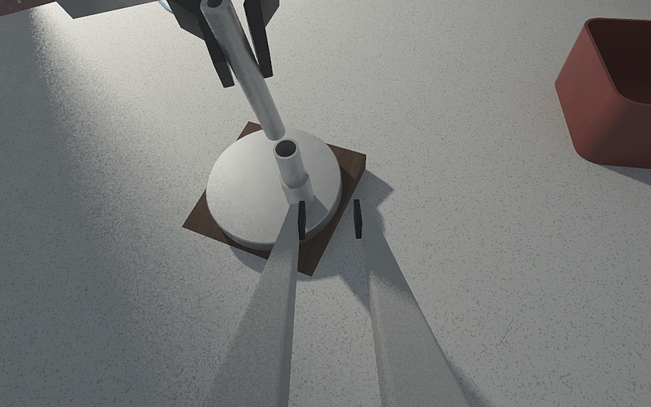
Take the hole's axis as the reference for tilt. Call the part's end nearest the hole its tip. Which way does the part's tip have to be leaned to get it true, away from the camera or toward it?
Toward

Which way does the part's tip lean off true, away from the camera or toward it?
Away

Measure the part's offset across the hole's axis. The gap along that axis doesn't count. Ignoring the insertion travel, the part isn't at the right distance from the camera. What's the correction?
Bring it closer to the camera.

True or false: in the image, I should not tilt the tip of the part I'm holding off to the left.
False

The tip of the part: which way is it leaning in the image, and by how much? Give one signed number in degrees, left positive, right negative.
-4°

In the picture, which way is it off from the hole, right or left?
left

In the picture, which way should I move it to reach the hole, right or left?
right
